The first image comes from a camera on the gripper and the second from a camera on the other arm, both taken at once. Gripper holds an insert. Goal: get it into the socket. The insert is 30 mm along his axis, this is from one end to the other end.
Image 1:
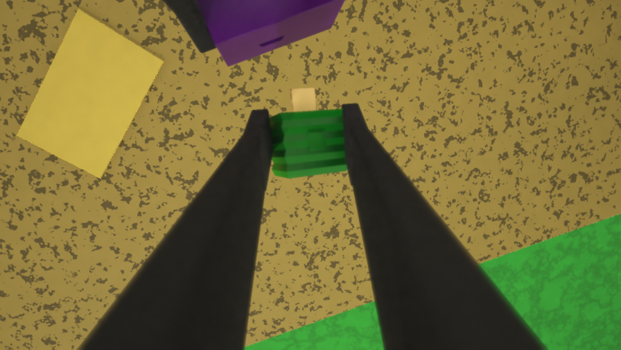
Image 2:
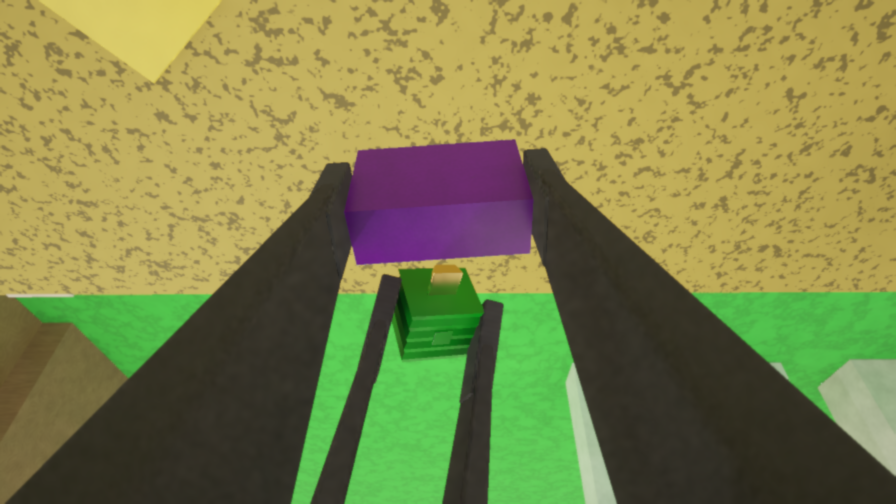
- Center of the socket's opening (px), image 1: (271, 41)
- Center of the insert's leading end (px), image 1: (301, 89)
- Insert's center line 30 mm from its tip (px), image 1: (309, 172)
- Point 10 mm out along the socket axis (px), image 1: (282, 69)
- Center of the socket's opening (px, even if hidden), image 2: (429, 218)
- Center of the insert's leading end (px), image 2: (446, 268)
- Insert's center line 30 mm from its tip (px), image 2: (427, 336)
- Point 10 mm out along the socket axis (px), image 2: (432, 247)
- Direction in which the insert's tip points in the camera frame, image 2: [0.21, -0.77, -0.60]
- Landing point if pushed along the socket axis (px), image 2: (442, 217)
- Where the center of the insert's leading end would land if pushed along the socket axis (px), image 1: (281, 38)
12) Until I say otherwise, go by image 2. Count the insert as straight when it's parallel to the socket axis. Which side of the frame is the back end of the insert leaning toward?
Left
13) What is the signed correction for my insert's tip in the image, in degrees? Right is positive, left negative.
-16°
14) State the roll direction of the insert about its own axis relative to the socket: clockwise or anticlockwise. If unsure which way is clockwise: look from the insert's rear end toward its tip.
Clockwise
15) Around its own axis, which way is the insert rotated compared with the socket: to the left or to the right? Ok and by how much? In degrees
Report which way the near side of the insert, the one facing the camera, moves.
Right, 14 deg
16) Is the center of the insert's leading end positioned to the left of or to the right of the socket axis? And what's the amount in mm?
Right, 4 mm
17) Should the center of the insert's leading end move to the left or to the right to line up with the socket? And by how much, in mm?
Left, 4 mm
